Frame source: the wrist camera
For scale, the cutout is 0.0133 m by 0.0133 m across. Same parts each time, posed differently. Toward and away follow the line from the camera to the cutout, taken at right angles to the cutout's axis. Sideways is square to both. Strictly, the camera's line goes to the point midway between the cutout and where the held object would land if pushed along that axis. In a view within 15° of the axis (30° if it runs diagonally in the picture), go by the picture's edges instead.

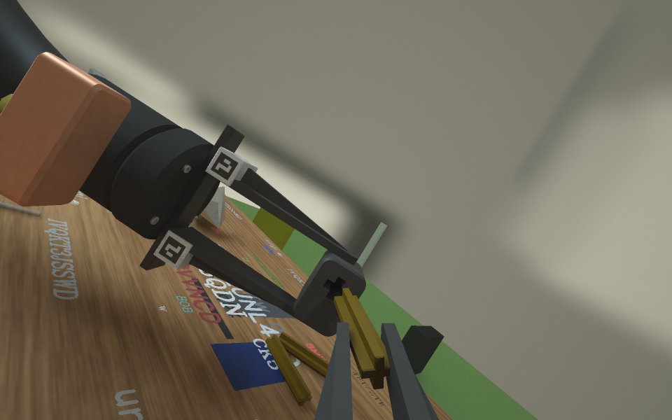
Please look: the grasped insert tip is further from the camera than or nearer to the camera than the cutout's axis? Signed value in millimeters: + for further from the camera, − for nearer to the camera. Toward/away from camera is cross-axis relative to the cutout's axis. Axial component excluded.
+3.2

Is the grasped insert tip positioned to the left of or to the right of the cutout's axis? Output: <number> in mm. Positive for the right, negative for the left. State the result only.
+5.2

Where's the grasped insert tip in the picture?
(345, 298)

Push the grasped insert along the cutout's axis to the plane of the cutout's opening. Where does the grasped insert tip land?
(345, 295)

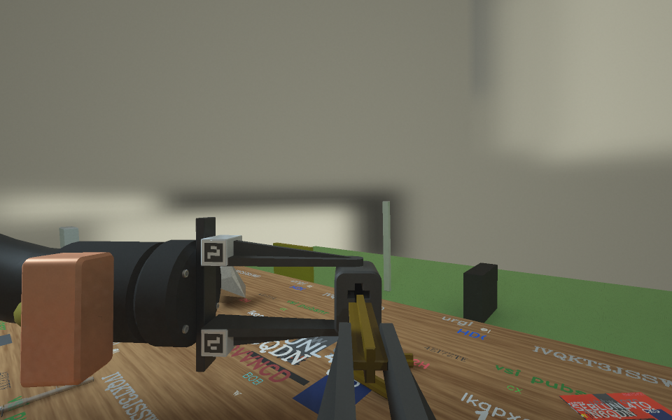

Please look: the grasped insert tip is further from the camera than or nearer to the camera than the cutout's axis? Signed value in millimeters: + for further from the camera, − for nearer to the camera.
-0.2

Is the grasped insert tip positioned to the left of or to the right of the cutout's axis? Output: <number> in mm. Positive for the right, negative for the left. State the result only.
-0.5

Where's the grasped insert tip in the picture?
(359, 305)

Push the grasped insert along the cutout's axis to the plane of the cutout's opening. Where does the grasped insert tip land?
(358, 294)

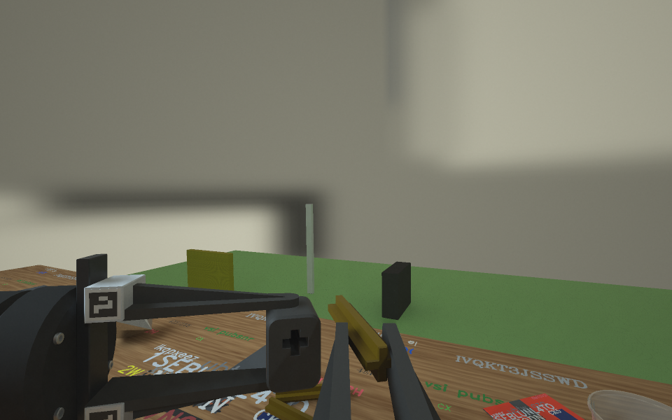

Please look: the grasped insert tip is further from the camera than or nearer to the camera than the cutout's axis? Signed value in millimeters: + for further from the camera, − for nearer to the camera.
-7.6

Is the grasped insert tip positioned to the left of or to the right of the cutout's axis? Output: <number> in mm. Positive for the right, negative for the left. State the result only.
+27.9

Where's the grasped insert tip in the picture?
(338, 306)

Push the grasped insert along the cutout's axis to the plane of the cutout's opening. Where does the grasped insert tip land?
(337, 304)

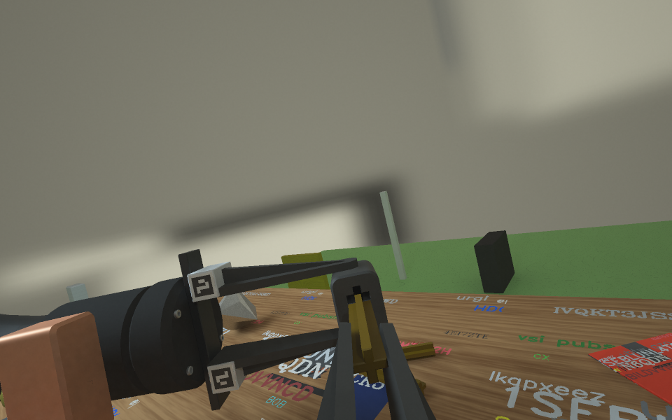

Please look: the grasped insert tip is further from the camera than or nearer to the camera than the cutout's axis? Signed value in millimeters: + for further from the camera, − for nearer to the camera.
+0.2

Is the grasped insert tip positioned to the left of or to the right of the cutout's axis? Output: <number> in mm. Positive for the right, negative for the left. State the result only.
0.0

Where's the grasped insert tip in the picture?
(359, 305)

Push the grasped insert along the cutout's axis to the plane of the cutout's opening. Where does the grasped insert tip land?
(358, 298)

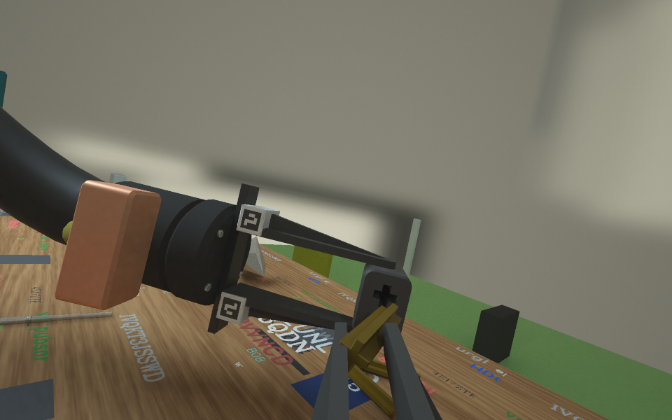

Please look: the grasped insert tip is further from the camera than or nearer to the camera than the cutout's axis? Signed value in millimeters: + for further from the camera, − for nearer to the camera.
+5.3

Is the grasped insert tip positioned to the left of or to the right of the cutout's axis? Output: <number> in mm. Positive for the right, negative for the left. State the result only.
+1.4

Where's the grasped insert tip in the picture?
(390, 314)

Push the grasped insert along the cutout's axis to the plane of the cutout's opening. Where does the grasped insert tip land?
(388, 305)

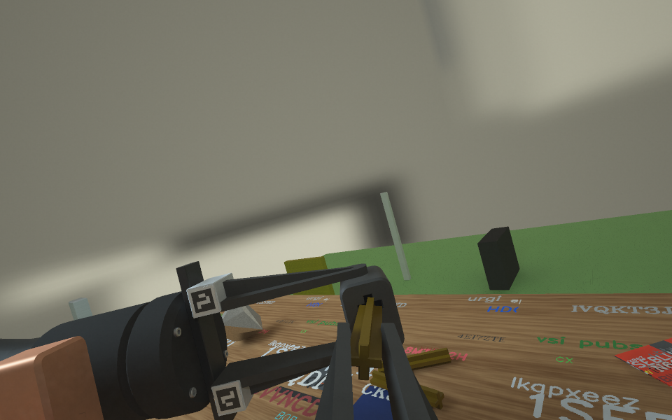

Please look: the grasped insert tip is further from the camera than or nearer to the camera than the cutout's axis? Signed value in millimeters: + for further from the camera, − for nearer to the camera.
+0.5

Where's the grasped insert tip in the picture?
(370, 308)

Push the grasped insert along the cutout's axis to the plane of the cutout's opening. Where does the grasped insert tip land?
(370, 307)

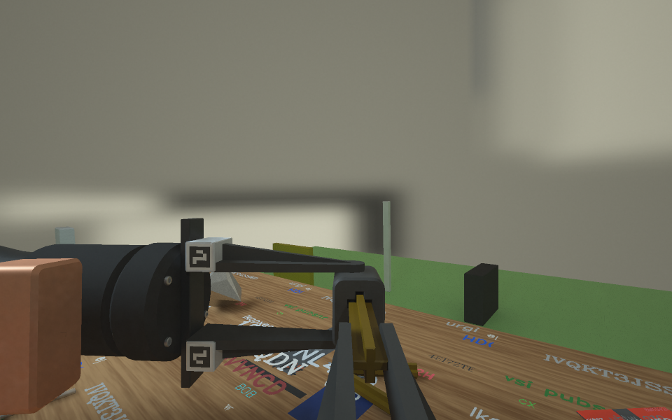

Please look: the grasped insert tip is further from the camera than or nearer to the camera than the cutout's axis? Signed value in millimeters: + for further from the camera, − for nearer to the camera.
0.0

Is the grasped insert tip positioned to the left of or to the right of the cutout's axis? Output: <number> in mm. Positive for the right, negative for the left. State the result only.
0.0

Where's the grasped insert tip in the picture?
(359, 305)

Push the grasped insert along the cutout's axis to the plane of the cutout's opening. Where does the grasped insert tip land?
(359, 304)
